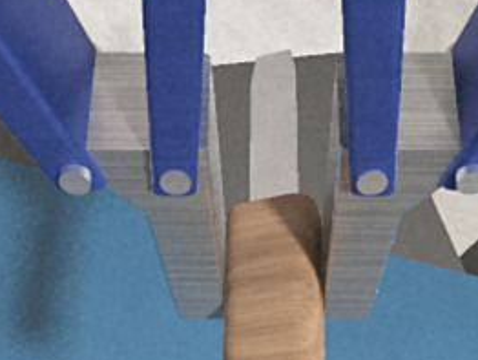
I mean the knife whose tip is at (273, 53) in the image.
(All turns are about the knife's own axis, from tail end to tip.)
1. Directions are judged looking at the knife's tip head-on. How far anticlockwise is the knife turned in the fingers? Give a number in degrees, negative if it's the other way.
-15
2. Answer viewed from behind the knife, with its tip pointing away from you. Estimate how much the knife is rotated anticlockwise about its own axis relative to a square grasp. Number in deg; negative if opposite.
15
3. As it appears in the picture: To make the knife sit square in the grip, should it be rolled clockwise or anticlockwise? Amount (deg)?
clockwise, 15 deg
